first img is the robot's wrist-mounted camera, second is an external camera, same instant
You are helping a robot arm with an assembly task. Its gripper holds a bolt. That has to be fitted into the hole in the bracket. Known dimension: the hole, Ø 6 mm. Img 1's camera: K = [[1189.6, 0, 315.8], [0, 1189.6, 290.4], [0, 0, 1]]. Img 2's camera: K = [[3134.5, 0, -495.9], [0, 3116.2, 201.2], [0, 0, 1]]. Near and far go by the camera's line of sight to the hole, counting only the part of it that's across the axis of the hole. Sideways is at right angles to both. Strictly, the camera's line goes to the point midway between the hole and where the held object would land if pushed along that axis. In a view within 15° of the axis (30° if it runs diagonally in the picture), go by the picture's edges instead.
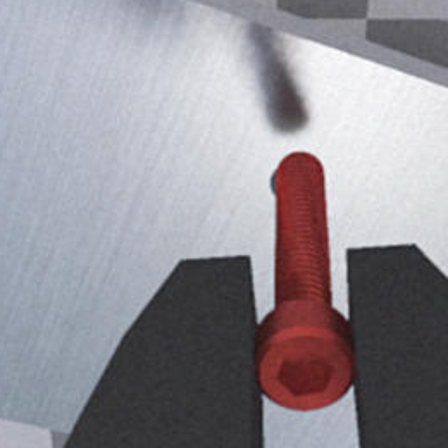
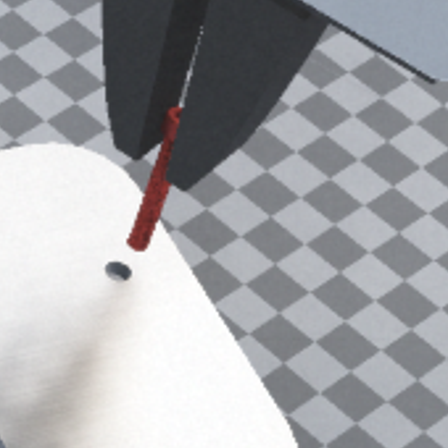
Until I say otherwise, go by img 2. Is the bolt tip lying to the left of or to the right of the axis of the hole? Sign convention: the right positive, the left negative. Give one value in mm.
2.1

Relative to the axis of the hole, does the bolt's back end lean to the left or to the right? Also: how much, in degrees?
Right, 1 degree

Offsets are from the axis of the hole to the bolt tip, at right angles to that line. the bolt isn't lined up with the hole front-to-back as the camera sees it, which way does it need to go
forward, toward the camera

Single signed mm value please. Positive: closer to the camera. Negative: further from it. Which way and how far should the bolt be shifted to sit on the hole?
4.4

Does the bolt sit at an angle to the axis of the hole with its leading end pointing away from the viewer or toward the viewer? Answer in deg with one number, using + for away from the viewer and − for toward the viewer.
-11

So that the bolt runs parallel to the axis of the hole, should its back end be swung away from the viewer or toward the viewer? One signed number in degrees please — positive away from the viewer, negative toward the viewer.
-11
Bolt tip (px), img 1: [300, 171]
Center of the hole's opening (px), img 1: [297, 182]
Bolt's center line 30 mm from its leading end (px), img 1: [304, 333]
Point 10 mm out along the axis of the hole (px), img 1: [305, 240]
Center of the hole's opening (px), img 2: [118, 271]
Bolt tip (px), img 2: [137, 245]
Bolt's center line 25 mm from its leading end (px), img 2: [169, 155]
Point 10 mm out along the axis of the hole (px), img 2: [128, 241]
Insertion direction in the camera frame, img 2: [-0.07, 0.67, 0.73]
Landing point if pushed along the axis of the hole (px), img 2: [131, 260]
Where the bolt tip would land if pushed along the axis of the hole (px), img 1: [296, 143]
